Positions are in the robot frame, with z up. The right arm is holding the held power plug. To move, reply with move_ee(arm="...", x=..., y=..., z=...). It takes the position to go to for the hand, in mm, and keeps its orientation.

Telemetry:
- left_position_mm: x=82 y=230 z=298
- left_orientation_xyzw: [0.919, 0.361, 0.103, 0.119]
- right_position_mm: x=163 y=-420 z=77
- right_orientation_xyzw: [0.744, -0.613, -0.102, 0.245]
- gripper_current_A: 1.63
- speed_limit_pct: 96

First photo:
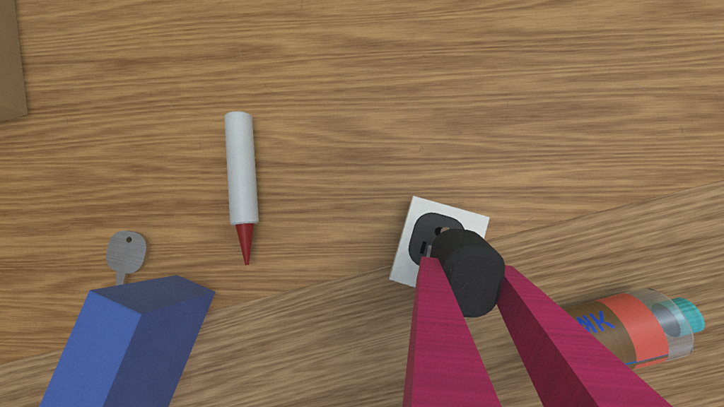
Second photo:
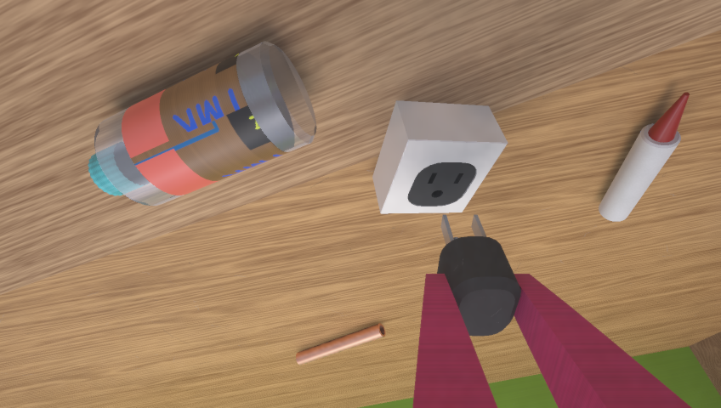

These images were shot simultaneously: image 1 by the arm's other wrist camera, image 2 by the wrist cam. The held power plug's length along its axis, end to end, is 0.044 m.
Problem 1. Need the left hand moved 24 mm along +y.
move_ee(arm="left", x=82, y=254, z=298)
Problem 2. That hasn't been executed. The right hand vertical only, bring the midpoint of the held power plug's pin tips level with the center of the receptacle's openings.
move_ee(arm="right", x=163, y=-420, z=53)
